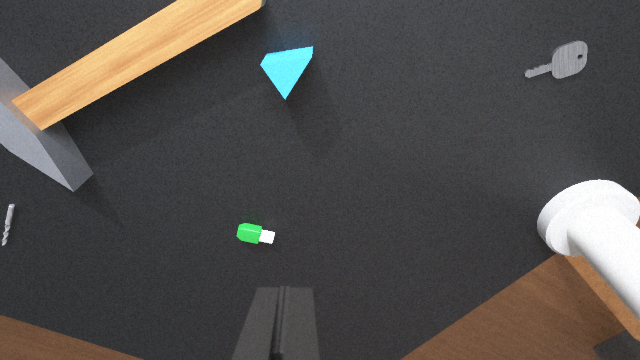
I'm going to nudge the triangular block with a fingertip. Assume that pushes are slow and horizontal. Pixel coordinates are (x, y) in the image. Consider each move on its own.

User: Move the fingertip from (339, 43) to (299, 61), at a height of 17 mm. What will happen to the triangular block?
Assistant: It slides, and turns counterclockwise by about 35° (seen from above).

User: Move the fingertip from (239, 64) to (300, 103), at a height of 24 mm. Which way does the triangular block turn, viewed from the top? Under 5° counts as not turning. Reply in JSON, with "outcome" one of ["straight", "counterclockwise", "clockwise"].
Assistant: {"outcome": "counterclockwise"}
